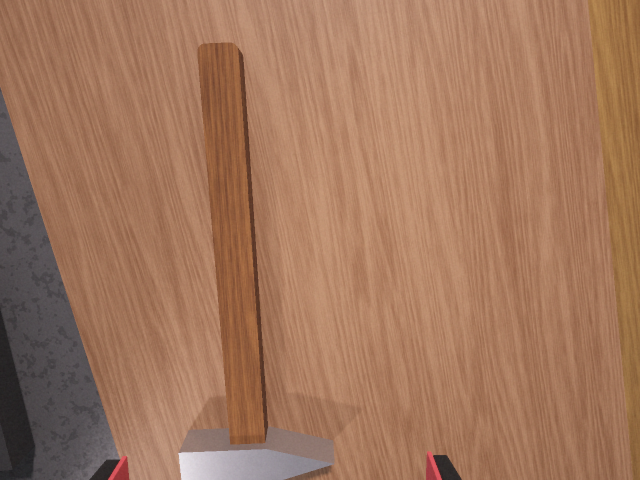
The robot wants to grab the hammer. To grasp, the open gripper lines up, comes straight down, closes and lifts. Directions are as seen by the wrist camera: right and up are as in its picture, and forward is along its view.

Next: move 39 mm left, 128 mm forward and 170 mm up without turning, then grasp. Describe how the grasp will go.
The fingers miss it, and close on air.

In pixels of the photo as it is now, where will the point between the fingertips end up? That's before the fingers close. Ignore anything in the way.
[223, 28]

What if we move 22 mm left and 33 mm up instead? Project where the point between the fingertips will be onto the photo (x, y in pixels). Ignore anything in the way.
[189, 342]

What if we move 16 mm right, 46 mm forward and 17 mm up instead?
[335, 361]
